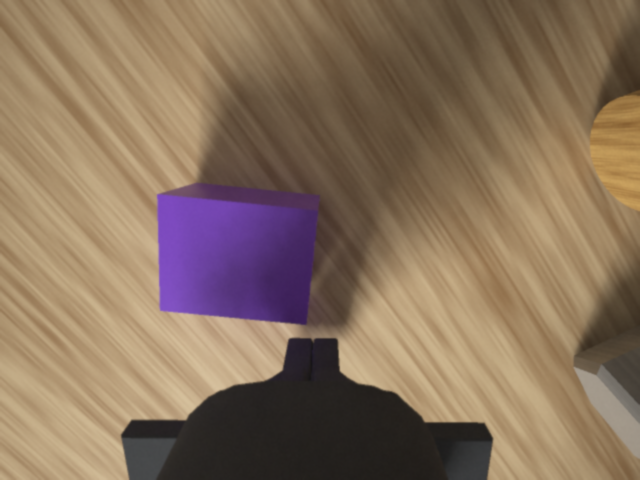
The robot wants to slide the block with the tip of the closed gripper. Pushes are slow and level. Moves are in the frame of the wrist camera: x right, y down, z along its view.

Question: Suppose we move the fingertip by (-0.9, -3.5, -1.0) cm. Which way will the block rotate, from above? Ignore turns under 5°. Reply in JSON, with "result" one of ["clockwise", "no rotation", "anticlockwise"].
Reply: {"result": "anticlockwise"}

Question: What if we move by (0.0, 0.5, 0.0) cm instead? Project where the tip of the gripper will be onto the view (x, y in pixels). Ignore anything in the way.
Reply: (313, 366)

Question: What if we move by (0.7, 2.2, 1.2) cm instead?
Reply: (331, 398)
